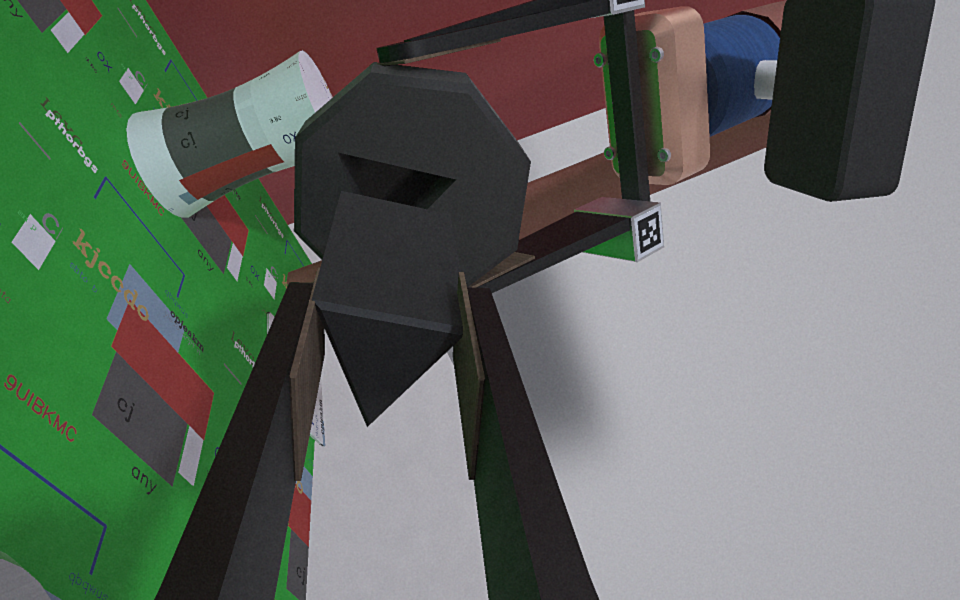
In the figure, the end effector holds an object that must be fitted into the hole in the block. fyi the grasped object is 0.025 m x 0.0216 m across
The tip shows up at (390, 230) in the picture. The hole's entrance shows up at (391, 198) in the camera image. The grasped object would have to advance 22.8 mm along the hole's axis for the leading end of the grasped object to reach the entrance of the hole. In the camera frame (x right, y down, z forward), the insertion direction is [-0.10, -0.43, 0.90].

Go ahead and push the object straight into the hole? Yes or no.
Yes. It's lined up and straight, so guide it straight in.
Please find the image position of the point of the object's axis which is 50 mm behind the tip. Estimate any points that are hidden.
(385, 334)
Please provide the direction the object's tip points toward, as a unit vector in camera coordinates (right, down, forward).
[-0.10, -0.44, 0.89]
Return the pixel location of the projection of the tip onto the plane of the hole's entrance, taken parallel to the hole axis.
(391, 200)
